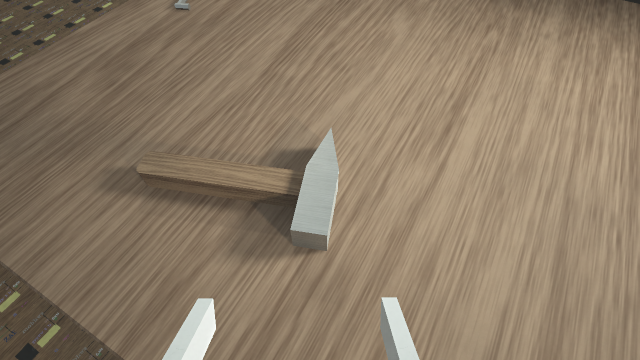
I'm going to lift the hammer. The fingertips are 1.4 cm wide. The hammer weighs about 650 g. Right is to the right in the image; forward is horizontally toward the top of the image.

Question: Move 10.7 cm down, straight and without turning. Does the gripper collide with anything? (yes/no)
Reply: no
